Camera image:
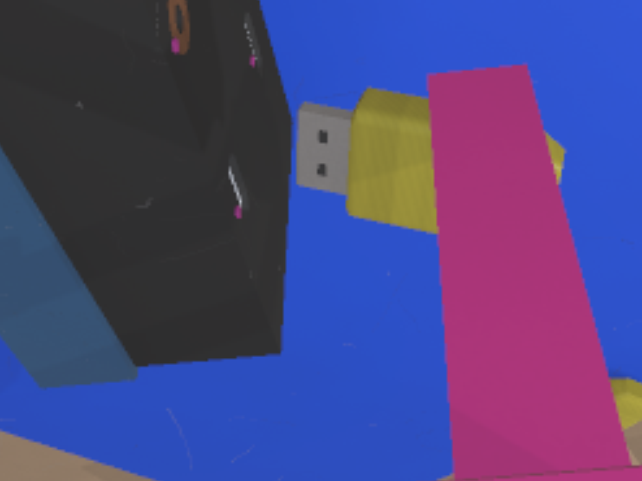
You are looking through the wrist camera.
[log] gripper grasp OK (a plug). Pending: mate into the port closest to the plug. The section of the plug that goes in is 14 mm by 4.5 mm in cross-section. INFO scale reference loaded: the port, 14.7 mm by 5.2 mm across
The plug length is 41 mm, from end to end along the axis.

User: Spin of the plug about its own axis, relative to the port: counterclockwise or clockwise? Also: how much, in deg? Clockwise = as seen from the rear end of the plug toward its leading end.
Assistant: Clockwise, 17 degrees
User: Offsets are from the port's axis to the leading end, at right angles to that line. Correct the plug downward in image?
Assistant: Yes
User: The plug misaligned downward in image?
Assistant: No
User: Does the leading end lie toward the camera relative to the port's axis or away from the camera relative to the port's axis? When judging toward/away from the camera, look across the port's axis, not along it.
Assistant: Toward
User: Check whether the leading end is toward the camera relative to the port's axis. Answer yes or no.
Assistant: Yes
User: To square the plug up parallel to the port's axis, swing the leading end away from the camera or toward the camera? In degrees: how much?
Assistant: Toward, 6 degrees
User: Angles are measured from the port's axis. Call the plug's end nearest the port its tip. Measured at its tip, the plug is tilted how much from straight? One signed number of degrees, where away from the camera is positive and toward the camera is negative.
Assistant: +6°
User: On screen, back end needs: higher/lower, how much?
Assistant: Higher, 16°
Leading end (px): [300, 140]
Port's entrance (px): [239, 185]
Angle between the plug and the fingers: 76 degrees
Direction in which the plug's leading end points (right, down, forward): [-0.97, -0.17, 0.18]
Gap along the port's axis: 0.0124 m
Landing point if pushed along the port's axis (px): [223, 148]
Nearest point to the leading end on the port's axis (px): [312, 178]
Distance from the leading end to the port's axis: 0.0111 m
